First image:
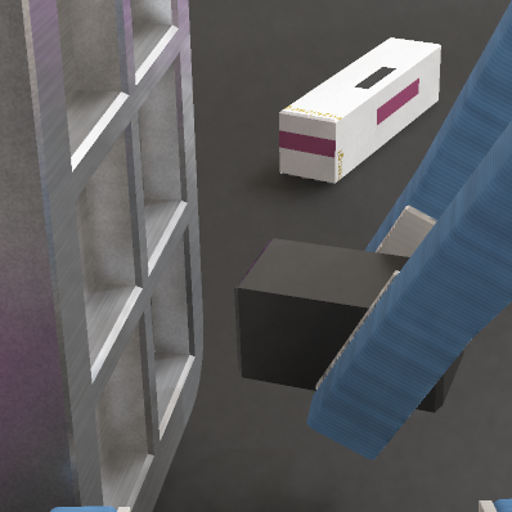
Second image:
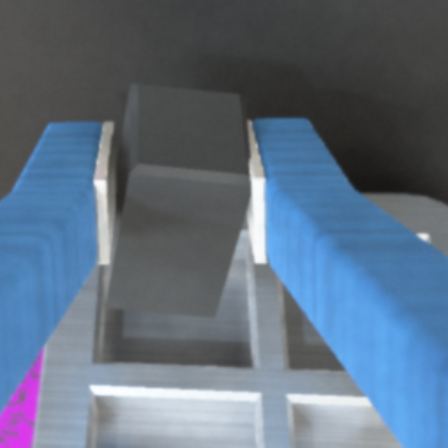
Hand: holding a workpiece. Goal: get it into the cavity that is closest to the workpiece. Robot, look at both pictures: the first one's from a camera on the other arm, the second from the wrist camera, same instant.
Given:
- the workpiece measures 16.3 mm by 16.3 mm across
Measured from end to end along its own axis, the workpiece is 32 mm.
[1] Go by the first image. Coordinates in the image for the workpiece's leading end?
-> (252,306)

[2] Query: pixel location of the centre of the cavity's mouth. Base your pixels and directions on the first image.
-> (174,330)

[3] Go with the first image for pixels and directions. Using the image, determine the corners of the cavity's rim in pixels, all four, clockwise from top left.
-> (187,229), (194,355), (160,434), (151,300)

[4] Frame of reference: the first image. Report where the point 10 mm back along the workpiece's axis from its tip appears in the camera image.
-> (312,315)

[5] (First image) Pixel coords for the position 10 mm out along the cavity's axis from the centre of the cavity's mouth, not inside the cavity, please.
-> (235,334)

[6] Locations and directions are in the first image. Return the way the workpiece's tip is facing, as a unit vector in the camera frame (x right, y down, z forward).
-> [-0.91, -0.14, 0.38]

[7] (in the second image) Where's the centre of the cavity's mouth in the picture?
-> (175,293)

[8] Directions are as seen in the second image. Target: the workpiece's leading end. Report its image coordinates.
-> (158,269)

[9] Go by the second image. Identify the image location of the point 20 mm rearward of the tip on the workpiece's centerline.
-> (177,185)

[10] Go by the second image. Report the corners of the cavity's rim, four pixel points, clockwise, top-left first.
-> (106,231), (247,234), (254,365), (97,359)

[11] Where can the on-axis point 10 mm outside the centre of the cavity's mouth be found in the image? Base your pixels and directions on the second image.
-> (173,256)

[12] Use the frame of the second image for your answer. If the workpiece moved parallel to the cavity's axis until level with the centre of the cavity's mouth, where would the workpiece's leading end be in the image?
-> (161,315)

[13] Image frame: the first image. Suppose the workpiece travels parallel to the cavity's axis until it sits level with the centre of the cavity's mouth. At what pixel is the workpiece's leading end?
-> (176,300)

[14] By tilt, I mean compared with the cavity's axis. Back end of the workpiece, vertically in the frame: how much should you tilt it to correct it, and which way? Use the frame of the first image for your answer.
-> 5.0°, up

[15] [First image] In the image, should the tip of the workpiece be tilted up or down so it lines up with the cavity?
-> down

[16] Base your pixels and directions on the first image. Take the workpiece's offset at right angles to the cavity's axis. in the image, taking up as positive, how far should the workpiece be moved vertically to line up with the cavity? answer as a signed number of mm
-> -4.7 mm

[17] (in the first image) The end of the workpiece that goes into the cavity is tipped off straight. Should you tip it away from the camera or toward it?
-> toward

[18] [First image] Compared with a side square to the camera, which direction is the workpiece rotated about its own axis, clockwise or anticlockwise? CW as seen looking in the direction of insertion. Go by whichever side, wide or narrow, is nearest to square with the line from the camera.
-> anticlockwise
